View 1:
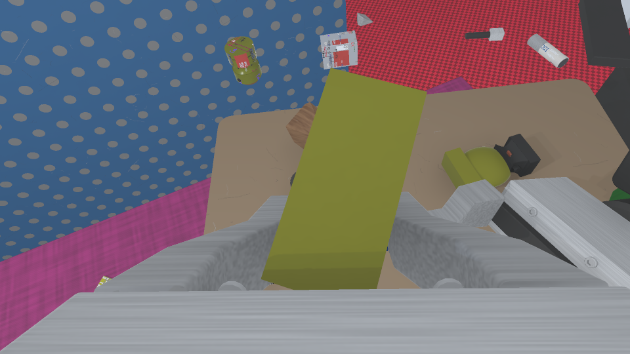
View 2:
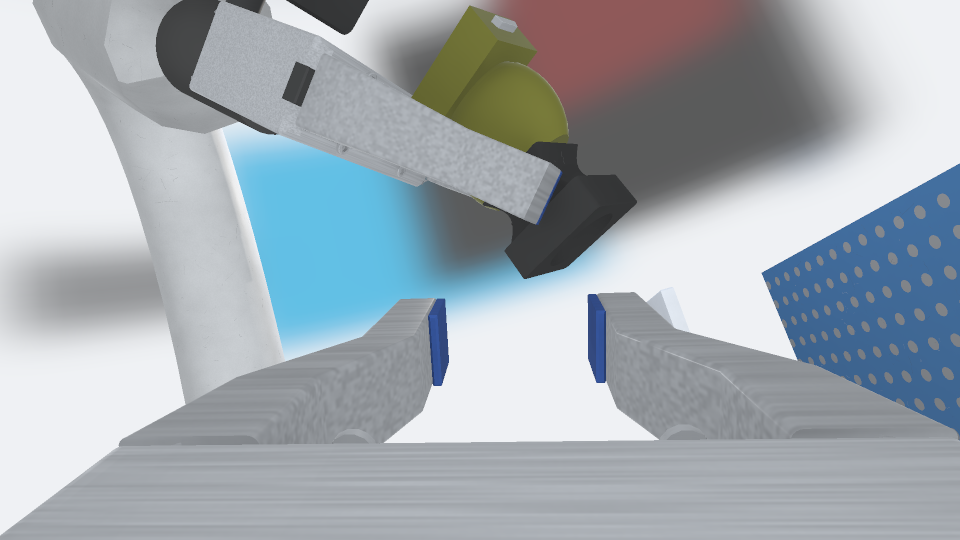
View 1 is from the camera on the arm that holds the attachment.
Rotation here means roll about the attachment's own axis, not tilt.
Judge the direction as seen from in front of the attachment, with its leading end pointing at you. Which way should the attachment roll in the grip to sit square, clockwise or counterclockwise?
clockwise

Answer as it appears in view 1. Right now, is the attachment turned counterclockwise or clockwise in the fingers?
clockwise

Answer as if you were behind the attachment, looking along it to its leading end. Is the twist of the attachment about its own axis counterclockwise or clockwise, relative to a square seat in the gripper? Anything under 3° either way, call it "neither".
clockwise
